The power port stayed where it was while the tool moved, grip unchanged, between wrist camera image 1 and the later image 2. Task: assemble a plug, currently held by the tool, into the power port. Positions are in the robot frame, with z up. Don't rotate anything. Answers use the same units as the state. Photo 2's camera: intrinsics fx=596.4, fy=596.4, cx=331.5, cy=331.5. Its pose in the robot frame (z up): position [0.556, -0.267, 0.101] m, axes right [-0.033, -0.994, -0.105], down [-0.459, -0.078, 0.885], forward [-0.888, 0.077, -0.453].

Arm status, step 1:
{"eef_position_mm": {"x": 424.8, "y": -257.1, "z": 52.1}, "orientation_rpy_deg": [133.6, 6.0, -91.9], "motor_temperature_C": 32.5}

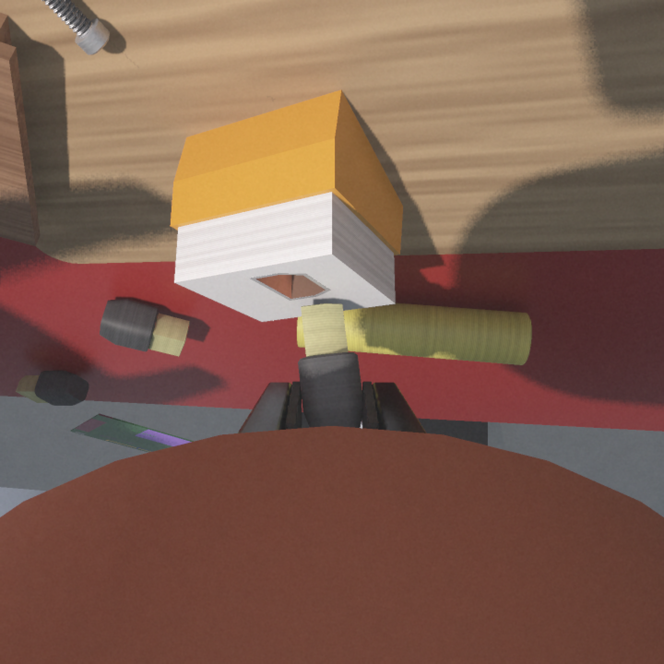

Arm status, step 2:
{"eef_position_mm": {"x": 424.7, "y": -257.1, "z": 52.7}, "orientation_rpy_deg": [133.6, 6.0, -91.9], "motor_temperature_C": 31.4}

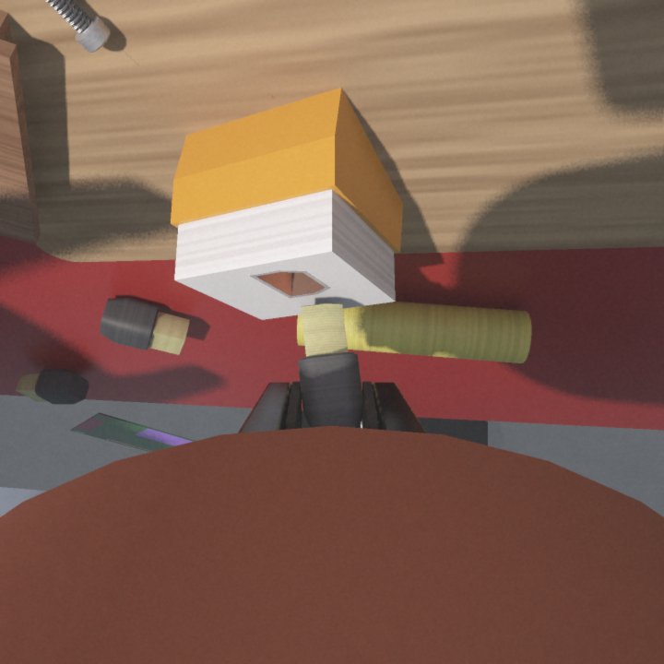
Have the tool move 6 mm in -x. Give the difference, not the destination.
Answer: {"x": -6.0, "y": 0.0, "z": 0.0}

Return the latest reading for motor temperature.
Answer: 31.4 C
